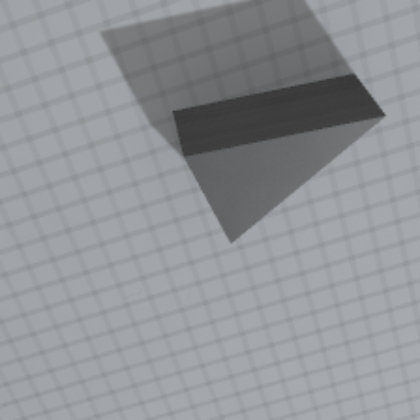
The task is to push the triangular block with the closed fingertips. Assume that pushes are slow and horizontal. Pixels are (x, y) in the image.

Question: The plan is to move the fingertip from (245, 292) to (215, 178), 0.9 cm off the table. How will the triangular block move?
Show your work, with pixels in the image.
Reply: In the image, it goes mostly up.
The center of mass is at (255, 149). Projected to the push's height, it's at (250, 136).
The push's line passes left of the center of mass.
Pushing up, left of the center of mass, turns it clockwise.
Answer: It slides, and turns clockwise by about 25° (seen from above).
